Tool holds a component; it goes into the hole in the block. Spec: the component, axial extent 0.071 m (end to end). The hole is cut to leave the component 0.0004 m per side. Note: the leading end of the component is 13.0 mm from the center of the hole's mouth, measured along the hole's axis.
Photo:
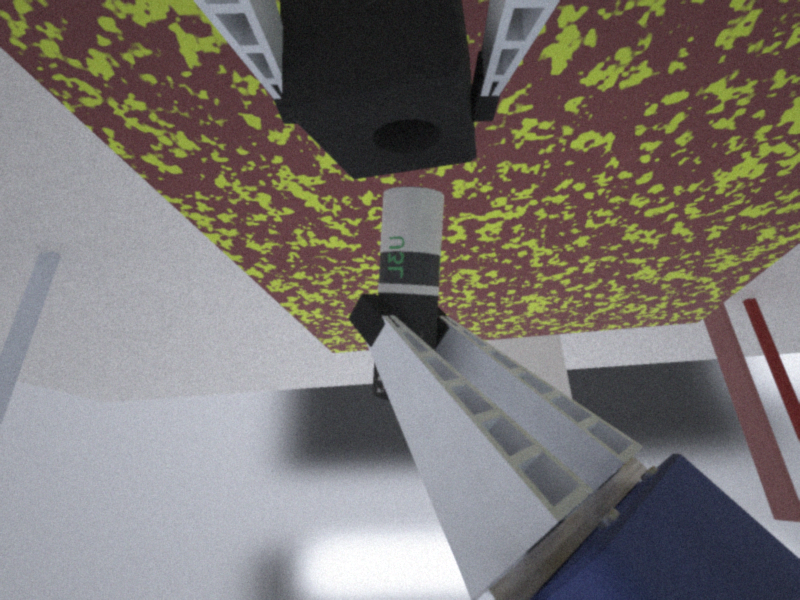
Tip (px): (413, 193)
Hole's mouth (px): (406, 137)
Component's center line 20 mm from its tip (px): (410, 251)
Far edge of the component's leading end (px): (414, 200)
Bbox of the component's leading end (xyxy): [383, 185, 444, 201]
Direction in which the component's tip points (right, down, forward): [0.06, -1.00, -0.01]
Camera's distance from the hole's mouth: 14.2 cm
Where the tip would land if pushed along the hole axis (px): (411, 157)
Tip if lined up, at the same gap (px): (408, 177)
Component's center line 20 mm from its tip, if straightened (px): (416, 250)
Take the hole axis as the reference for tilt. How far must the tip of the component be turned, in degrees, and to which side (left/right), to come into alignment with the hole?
6 degrees, left
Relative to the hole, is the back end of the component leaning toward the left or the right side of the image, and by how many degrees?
Toward the left side, 6 degrees
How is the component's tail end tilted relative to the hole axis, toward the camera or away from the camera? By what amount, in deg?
Away, 5°
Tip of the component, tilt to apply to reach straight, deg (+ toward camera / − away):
-5°
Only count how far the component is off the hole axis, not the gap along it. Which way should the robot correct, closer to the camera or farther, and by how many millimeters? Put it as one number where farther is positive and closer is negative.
-15.2 mm
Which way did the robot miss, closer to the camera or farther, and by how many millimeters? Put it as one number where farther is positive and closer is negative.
+15.2 mm
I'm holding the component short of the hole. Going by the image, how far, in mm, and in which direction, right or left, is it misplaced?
1.3 mm, right
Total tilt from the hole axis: 8°
